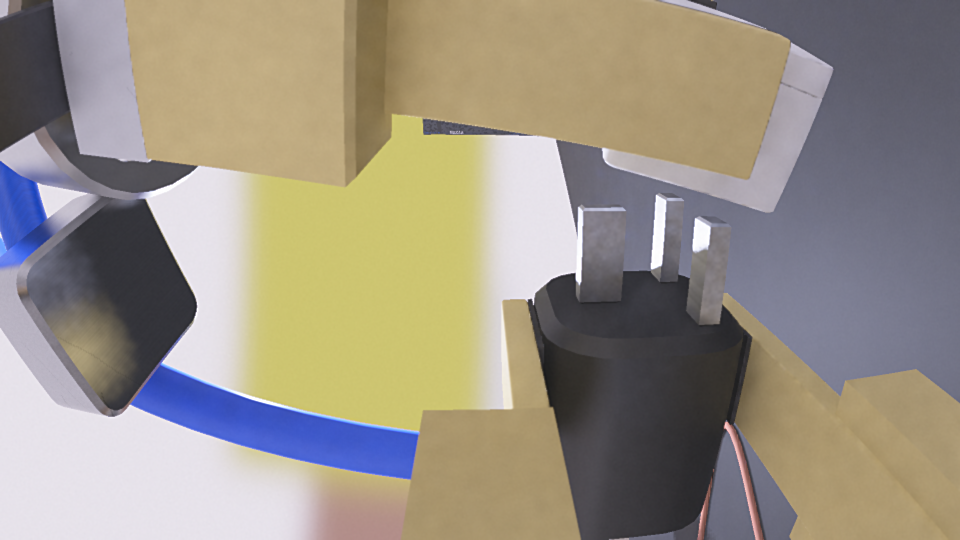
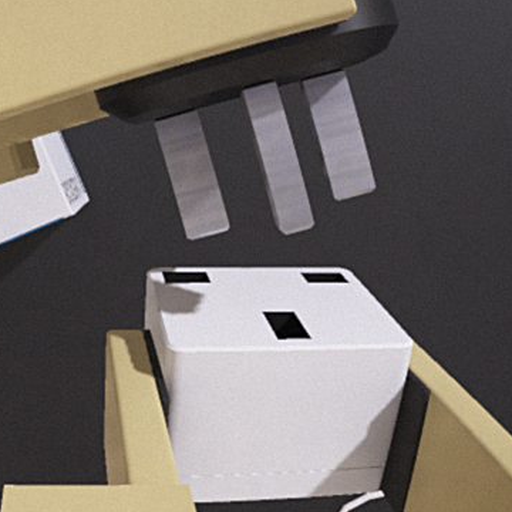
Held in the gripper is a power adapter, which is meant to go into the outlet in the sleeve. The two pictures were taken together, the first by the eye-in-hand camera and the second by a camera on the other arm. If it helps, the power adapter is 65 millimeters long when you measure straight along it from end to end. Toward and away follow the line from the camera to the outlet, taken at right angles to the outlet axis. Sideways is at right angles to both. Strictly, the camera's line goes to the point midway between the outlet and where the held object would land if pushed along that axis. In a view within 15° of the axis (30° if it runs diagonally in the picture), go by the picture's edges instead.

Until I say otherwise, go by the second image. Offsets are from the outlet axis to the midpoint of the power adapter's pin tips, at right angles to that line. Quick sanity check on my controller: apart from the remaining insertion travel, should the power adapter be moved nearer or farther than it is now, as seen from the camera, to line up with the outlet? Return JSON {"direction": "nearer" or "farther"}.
{"direction": "farther"}

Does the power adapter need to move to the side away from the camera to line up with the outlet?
Yes

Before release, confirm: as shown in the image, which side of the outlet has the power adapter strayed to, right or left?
Right

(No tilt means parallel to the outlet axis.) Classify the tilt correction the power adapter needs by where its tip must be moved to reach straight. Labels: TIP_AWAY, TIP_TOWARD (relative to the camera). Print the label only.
TIP_AWAY

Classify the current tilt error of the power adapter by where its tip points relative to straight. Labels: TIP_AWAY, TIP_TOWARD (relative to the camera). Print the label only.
TIP_TOWARD

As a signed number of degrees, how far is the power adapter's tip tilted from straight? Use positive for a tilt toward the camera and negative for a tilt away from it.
+9°

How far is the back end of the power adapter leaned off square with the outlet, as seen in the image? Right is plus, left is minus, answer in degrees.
-20°

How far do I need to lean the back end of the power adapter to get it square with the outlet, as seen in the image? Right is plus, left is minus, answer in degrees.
20°
